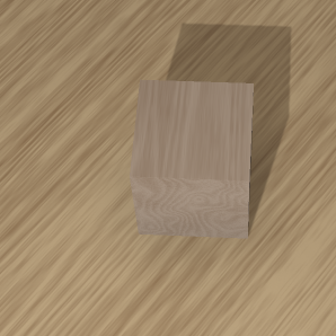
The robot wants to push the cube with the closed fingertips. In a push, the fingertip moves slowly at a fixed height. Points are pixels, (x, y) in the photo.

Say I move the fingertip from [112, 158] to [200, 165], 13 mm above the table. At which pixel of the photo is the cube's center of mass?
[194, 160]

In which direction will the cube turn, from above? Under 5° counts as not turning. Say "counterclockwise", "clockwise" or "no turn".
clockwise
